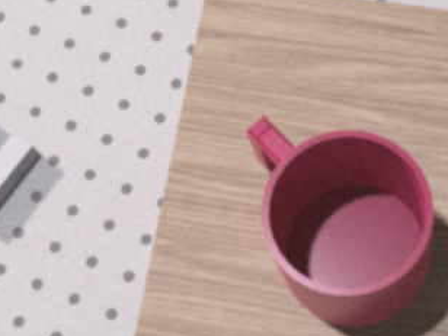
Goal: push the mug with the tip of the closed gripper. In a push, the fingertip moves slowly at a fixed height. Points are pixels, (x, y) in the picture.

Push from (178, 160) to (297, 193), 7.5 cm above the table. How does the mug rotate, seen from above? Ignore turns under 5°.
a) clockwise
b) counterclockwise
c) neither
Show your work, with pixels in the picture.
In the picture, it goes mostly right.
The center of mass is at (344, 228). Projected to the push's height, it's at (339, 205).
The push's line passes through the center of mass.
Pushing right, through the center of mass, slides it with almost no turn.
Answer: c
